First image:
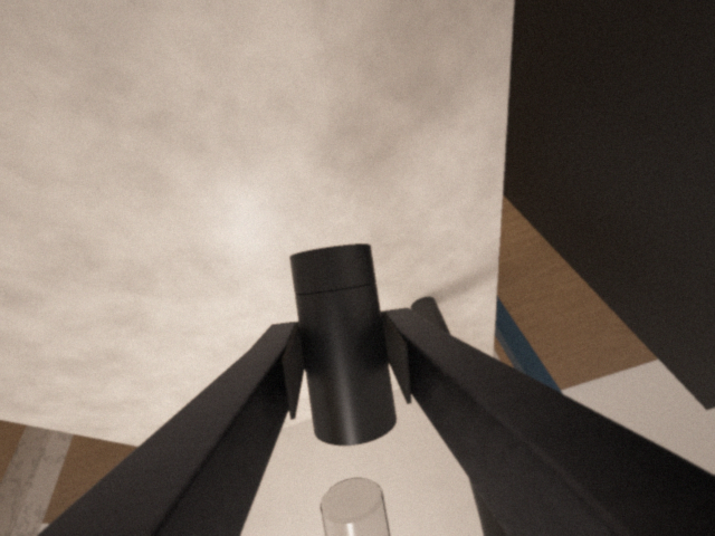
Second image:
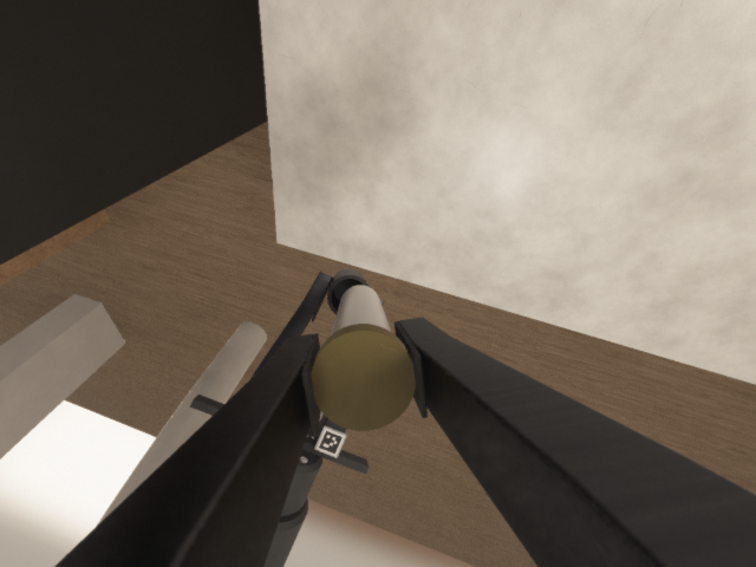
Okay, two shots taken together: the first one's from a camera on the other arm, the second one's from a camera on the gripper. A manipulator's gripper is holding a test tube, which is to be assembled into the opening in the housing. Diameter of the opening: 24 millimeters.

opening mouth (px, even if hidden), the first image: (355, 422)
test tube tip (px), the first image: (351, 495)
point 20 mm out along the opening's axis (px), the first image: (363, 481)
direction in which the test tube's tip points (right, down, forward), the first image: [-0.17, -0.98, 0.07]
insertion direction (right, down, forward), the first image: [-0.15, -0.99, 0.03]
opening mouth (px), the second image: (349, 297)
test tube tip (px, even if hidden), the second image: (360, 304)
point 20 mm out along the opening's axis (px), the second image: (350, 302)
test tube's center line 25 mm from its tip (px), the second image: (360, 314)
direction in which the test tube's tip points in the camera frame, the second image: [-0.03, -0.12, 0.99]
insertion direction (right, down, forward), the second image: [-0.07, -0.10, 0.99]
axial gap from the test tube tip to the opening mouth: 25.6 mm
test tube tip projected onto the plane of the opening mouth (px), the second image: (358, 297)
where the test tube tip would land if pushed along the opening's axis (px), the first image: (340, 421)
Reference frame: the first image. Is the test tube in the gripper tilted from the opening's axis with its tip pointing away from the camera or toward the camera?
away
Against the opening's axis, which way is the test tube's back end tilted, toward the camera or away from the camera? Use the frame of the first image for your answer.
toward
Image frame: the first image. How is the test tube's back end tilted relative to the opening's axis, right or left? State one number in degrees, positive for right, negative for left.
2
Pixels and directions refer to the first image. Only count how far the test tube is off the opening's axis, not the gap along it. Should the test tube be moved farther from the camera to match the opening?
No
